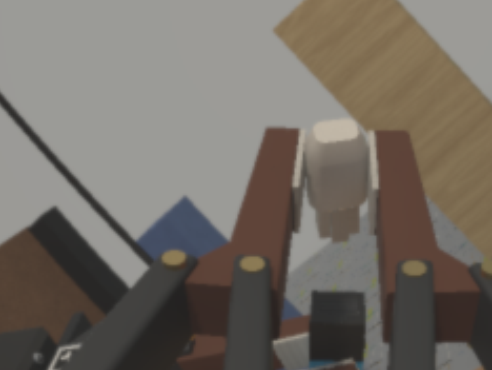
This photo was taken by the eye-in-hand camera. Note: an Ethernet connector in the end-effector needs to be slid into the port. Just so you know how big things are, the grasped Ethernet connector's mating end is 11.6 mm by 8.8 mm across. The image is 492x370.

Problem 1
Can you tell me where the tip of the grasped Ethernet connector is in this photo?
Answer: [337, 228]
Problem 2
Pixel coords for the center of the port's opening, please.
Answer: [338, 306]
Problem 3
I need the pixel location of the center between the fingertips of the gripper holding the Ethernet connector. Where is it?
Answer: [336, 152]
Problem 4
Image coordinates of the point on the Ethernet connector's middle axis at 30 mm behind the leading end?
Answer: [336, 157]
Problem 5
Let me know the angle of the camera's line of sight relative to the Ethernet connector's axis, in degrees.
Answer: 39°
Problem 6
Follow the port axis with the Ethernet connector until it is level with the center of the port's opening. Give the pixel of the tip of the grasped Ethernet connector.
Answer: [335, 290]
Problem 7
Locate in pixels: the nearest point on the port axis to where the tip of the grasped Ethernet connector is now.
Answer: [340, 243]
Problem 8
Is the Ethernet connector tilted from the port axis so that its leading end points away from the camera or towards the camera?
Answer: Away
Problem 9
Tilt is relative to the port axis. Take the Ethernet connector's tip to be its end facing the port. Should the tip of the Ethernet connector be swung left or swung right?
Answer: It should be swung left.
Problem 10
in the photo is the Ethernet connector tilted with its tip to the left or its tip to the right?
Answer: right
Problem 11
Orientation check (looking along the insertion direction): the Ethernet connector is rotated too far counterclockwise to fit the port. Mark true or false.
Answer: True
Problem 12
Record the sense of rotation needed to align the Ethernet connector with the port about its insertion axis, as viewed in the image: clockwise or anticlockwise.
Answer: clockwise
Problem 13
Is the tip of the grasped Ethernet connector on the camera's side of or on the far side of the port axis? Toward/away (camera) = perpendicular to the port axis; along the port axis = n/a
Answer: Far side
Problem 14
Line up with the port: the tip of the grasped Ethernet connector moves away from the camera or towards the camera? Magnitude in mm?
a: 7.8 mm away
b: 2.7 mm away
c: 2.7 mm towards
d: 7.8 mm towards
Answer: d
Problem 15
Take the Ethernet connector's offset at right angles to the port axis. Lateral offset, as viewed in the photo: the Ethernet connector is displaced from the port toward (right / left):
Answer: Left
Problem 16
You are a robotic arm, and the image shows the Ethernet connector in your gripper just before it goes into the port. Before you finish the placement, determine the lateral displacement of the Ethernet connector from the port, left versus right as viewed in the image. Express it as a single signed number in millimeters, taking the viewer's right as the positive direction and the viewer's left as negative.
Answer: -1.0 mm
